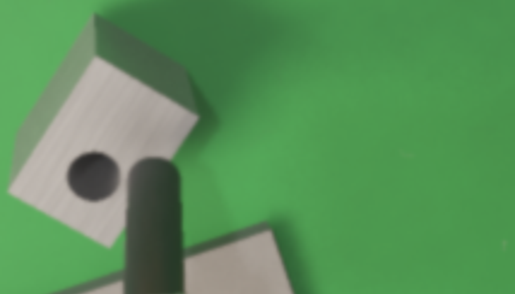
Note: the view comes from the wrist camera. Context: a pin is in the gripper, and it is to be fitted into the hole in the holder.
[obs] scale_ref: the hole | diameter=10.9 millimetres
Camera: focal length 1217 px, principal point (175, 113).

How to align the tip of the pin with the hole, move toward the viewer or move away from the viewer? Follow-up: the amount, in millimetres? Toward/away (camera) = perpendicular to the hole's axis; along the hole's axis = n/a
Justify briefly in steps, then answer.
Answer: Tip at (154, 178), hole at (93, 176)
Gap along the axis ≈ 10.9 mm
Pushed straight in, it lands at (151, 156)
Its miss has a component of 14.7 px toward the viewer
Scale that way ≈ 4.71 px/mm
Offset = 14.7 / 4.71 = 3.1 mm
Final answer: Away, 3.1 mm
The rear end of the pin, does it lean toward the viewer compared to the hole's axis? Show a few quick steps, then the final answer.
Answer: If it were straight, the pin would be seen about 23° from end-on
It's seen about 30° from end-on
Its rear end leans 30 - 23 = 7° away from the viewer, so its tip points toward the viewer
Final answer: No
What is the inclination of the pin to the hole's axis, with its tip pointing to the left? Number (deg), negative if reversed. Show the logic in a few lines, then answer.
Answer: Tip at (154, 178)
30 mm back along its center line: (154, 269)
If it were straight, that would be at (164, 247)
The difference has a component of 11.8 px to the left
At about 6.02 px/mm, that's 11.8 / 6.02 = 2.0 mm
Its rear end leans asin(2.0 / 30) = 4° that way, so its tip points to the right
Final answer: -4
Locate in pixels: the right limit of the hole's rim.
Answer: (121, 174)
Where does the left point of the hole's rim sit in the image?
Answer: (66, 179)
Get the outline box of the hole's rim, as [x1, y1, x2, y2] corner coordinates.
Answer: [66, 151, 121, 201]
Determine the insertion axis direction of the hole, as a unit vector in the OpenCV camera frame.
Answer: [-0.07, -0.33, 0.94]
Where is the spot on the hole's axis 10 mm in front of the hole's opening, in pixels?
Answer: (94, 196)
